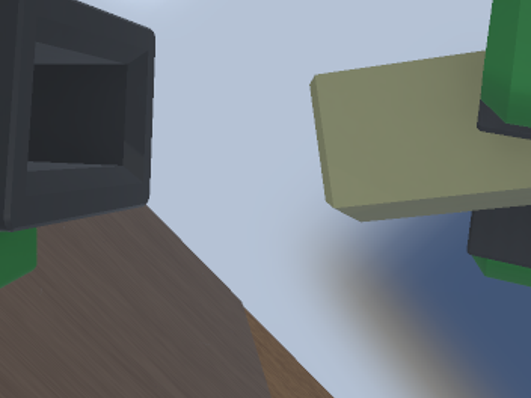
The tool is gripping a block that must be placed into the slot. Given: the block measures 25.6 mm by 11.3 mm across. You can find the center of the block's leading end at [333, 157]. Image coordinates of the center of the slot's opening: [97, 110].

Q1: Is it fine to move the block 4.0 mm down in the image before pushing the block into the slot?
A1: Not yet. That move goes the wrong way. Swing the block's tail end 8.8° down in the image and 2.3° closer to the camera, pivoting on its leading end. Roll it 7.0° counterclockwise, as seen from its tail end. Move the block 4.0 mm up in the image. Then push it straight in.
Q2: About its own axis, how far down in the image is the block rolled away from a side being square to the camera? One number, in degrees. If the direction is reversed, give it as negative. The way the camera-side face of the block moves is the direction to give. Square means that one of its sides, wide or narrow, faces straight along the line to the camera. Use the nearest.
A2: -7.0
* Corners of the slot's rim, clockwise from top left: [45, 39], [142, 64], [138, 166], [37, 172]
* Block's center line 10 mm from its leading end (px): [438, 145]
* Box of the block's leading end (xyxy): [309, 84, 353, 216]
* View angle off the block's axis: 84.5°
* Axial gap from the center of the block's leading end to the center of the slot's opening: 25.4 mm
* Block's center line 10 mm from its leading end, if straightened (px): [440, 161]
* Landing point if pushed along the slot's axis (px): [96, 148]
